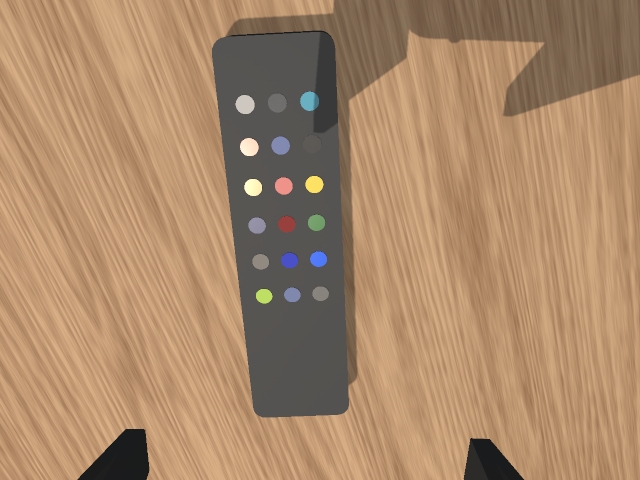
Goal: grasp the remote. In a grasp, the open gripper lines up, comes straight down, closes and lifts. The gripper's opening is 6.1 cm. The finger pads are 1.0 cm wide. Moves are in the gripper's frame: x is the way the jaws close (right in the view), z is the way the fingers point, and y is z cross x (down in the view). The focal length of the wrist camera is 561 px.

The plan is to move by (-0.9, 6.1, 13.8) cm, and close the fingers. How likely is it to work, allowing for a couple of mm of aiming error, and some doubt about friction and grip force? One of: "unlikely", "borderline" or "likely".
likely

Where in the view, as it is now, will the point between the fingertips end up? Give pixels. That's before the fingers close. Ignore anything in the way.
(291, 339)

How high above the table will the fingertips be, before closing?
0.8 cm
